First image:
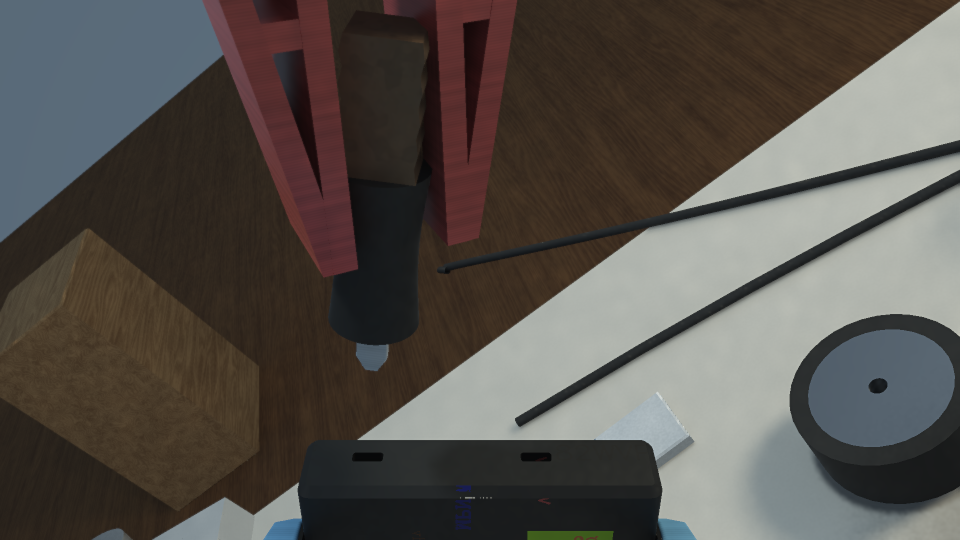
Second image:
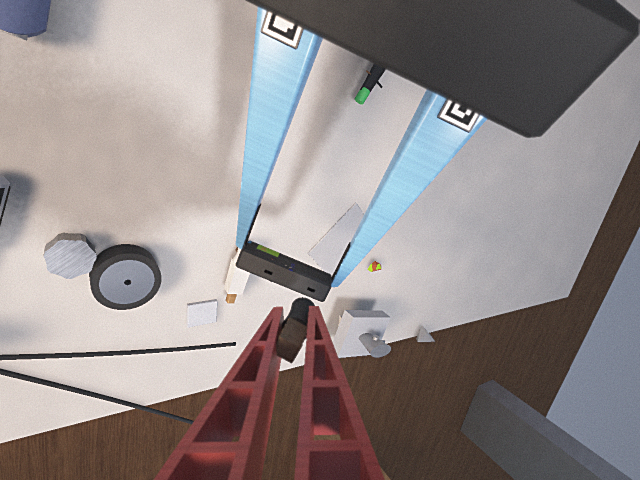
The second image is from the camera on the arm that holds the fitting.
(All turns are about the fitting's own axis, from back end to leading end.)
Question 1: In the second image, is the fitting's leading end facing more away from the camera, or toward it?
Away
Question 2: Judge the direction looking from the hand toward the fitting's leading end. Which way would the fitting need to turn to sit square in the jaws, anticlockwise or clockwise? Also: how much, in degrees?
Anticlockwise, 29°
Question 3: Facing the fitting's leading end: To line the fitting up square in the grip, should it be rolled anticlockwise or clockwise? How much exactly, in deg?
Clockwise, 29°
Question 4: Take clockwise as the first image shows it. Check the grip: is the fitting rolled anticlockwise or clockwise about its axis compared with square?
Clockwise
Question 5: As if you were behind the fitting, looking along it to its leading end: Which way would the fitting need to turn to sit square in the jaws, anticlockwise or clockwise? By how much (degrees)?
Anticlockwise, 29°
